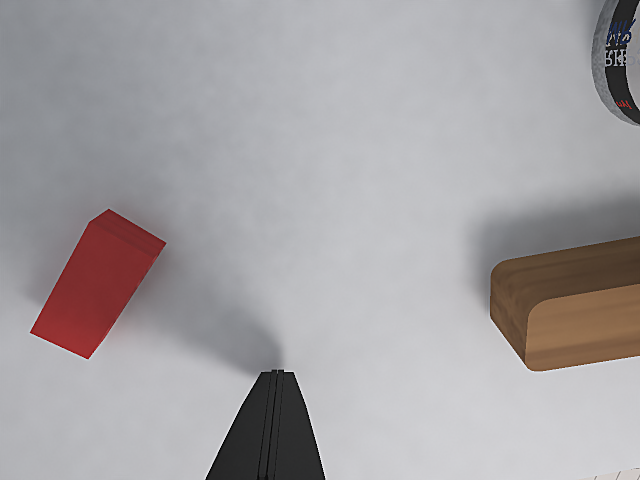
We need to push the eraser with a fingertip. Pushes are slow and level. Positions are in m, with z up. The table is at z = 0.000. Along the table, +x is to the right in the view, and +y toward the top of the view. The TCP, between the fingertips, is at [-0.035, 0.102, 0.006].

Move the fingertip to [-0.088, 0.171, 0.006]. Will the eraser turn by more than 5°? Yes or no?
Yes

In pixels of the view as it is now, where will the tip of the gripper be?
[89, 221]

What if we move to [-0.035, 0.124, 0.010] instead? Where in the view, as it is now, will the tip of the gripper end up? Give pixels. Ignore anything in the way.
[274, 346]
